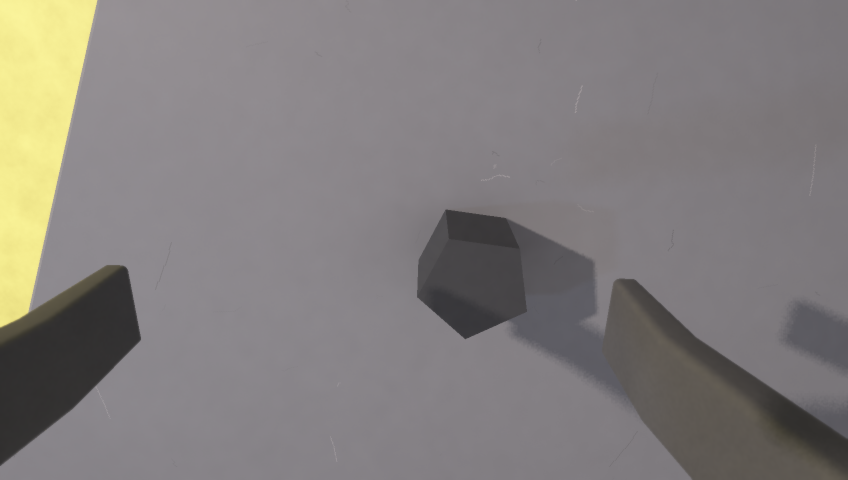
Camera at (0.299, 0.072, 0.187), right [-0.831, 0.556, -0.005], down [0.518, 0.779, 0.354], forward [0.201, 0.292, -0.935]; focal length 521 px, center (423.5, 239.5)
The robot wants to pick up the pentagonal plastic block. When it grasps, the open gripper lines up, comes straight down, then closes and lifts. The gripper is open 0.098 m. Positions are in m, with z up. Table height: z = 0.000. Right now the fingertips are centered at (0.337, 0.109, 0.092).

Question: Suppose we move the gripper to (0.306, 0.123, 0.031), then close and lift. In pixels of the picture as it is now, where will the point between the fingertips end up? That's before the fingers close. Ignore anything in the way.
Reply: (497, 203)

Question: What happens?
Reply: The fingers miss it, and close on air.

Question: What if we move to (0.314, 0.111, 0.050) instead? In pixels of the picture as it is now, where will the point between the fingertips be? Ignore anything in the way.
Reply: (461, 203)

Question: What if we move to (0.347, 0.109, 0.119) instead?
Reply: (306, 422)

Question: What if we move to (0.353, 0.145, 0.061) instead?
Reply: (408, 379)

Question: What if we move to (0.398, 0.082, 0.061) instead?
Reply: (141, 292)

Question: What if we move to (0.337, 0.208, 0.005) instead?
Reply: (529, 385)

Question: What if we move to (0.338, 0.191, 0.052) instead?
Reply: (527, 439)

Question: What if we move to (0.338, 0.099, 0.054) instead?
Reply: (360, 218)

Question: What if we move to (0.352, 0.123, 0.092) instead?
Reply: (354, 392)
